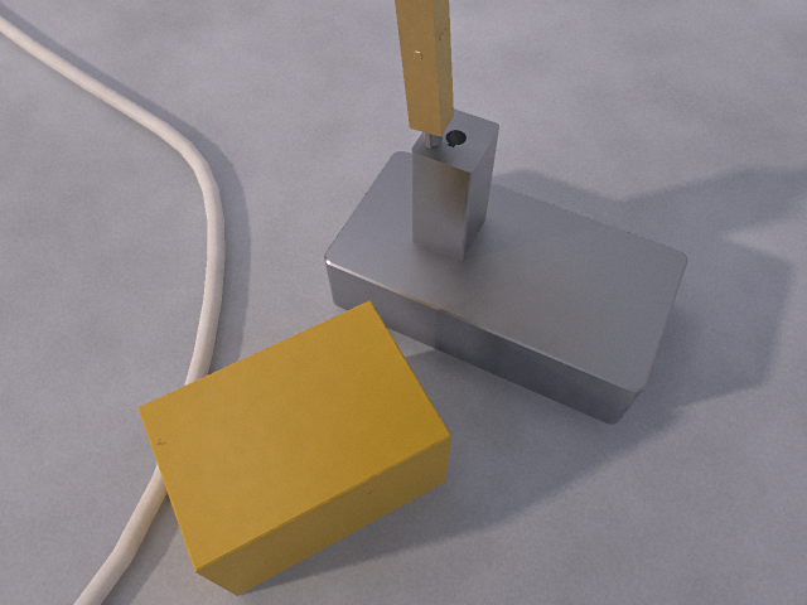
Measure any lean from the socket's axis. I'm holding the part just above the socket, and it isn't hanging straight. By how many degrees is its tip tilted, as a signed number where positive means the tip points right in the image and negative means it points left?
5°
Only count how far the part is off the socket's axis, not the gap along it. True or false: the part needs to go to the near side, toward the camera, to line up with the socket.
False
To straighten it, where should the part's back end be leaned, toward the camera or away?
It should be leaned toward the camera.
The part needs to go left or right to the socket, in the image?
Right
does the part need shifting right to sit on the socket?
yes
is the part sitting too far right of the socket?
no
